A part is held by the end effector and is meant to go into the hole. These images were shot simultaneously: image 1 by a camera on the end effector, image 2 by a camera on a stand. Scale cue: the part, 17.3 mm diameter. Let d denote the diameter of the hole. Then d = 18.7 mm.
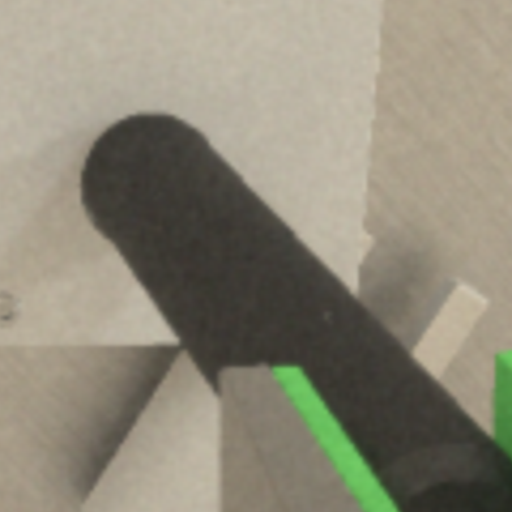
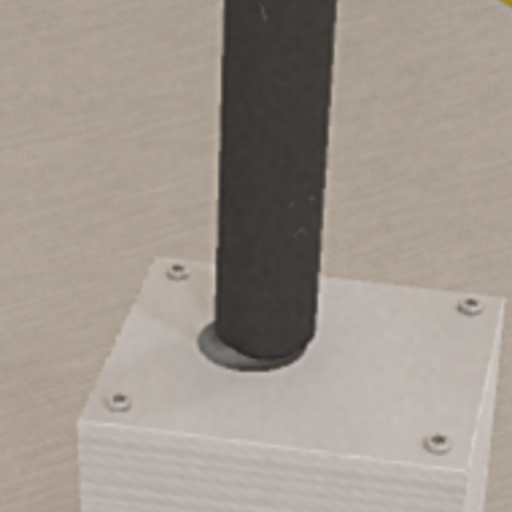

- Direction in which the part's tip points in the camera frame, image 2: [-0.03, 0.77, 0.63]
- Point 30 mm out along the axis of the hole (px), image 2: [255, 184]
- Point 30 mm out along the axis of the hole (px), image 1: [216, 282]
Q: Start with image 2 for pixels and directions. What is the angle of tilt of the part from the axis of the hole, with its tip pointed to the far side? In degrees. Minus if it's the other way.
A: +2
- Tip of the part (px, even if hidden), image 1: [143, 171]
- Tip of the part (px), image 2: [264, 337]
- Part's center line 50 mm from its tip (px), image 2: [277, 70]
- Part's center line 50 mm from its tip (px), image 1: [279, 338]
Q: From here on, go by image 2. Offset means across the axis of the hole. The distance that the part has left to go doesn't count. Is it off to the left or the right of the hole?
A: right
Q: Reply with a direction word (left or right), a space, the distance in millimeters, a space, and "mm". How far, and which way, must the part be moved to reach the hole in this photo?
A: left 2 mm
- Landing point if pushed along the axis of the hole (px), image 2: [264, 339]
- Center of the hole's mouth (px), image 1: [150, 183]
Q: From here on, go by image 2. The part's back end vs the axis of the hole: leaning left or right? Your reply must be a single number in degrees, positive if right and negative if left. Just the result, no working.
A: +1
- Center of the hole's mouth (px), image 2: [252, 341]
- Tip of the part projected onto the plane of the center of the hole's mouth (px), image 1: [142, 170]
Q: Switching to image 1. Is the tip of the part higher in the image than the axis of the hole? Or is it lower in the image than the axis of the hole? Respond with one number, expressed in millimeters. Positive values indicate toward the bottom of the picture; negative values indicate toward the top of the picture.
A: -2
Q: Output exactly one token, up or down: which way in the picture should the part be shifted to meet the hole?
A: down
